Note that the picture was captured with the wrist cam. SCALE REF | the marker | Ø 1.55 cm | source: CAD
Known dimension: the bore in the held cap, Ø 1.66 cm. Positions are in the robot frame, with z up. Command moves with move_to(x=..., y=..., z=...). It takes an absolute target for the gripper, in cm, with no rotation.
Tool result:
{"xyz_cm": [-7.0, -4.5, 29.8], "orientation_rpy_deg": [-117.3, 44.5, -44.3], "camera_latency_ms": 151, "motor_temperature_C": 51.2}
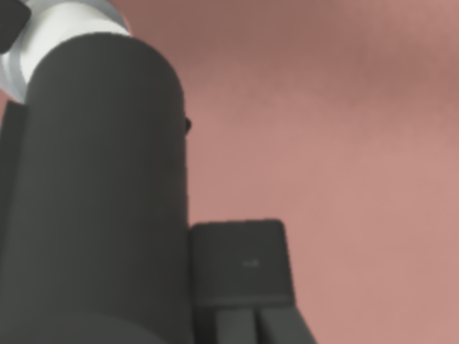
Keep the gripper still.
move_to(x=-7.0, y=-4.5, z=29.8)
